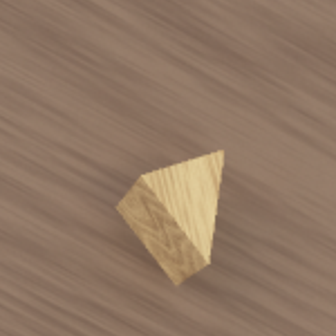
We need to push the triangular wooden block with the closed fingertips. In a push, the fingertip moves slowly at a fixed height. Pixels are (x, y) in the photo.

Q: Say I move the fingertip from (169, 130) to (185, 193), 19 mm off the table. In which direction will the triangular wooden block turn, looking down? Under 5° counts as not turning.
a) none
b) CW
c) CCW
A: b
